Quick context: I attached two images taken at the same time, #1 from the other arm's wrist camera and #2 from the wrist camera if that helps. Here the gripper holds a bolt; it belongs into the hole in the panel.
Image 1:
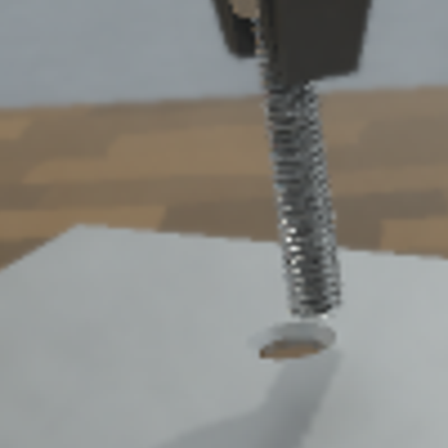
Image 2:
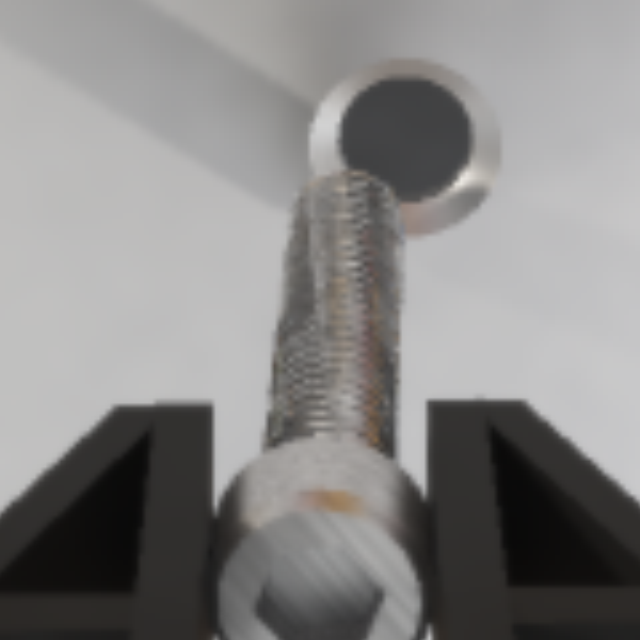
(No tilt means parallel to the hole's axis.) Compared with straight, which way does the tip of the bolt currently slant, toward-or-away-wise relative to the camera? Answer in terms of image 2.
Away from the camera
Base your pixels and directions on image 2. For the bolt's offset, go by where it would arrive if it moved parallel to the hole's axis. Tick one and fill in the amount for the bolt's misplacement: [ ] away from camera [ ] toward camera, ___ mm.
Away from camera, 2.2 mm
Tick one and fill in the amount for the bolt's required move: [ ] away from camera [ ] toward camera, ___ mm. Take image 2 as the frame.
Toward camera, 2.2 mm
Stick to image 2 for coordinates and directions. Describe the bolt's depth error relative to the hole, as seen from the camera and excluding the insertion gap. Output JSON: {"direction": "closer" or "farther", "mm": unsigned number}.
{"direction": "farther", "mm": 2.2}
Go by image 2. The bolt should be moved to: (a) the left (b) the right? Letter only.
b
